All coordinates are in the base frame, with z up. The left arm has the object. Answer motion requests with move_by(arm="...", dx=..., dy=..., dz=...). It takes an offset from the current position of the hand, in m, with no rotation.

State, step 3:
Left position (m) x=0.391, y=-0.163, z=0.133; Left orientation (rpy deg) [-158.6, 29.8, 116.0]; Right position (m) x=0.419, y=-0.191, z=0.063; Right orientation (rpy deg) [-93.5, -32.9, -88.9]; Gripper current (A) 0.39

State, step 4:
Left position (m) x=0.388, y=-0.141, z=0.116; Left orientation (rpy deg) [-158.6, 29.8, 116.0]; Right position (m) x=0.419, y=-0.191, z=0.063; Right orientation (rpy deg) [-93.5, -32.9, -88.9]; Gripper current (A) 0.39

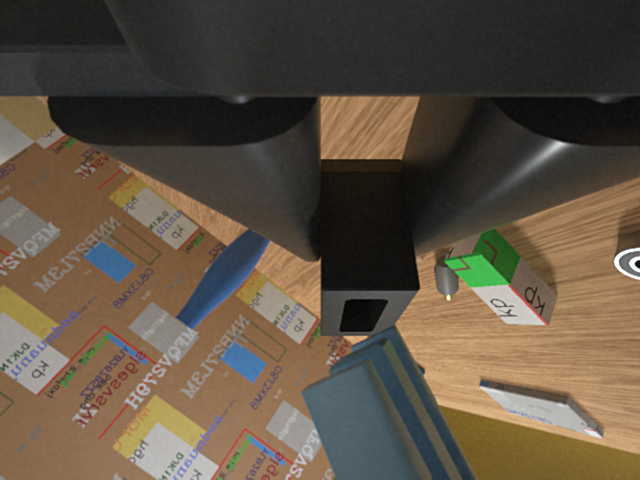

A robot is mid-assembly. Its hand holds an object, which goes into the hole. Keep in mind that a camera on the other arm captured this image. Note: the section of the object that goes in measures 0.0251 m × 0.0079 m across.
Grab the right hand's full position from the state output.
x=0.419, y=-0.191, z=0.063
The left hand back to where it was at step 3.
move_by(arm="left", dx=0.003, dy=-0.022, dz=0.017)
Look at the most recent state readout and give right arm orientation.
[-93.5, -32.9, -88.9]
